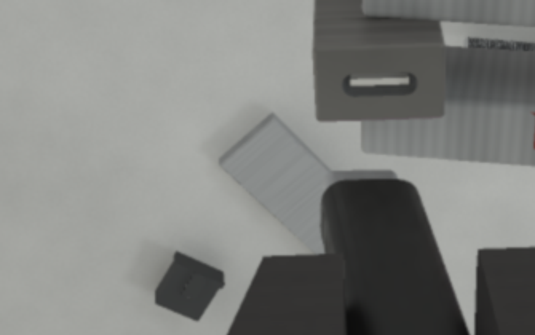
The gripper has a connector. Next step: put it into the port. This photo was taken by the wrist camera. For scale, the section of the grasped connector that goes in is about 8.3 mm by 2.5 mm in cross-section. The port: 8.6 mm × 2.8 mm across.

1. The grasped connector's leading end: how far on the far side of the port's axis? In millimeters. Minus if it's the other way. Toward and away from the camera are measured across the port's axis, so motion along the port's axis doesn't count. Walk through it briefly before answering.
Tip at [360, 179], port at [379, 84]
Gap along the axis ≈ 11.5 mm
Pushed straight in, it lands at [357, 132]
Its miss has a component of 46.3 px away from the camera
Scale that way ≈ 8.0 px/mm
Offset = 46.3 / 8.0 = 5.8 mm
So: 5.8

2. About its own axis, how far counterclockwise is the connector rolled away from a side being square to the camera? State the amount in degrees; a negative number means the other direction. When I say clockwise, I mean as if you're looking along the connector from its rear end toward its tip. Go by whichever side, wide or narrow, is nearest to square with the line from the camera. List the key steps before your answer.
Across its tip, its midline runs from [322, 179] to [397, 178]
Square to the camera, that would run from [324, 189] to [396, 169]
So it's rolled about 17° clockwise
So: -17

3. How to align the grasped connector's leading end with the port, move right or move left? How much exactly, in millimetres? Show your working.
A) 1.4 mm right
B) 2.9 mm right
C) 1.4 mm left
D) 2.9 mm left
Tip at [360, 179], port at [379, 84]
Gap along the axis ≈ 11.5 mm
Pushed straight in, it lands at [357, 132]
Its miss has a component of 24.9 px left
Scale that way ≈ 8.67 px/mm
Offset = 24.9 / 8.67 = 2.9 mm
So: B

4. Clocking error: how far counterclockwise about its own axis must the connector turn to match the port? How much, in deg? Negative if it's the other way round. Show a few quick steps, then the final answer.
Across its tip, its midline runs from [322, 179] to [397, 178]
Matched to the port, that would run from [322, 182] to [397, 176]
So it's rolled about 5° clockwise
So: 5

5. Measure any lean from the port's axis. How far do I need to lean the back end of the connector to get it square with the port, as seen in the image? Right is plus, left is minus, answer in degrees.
-6°

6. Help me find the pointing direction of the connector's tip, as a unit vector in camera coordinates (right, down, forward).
[-0.14, -0.57, 0.81]

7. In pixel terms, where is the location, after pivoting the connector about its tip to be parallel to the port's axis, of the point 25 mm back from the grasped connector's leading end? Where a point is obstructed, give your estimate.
[365, 308]
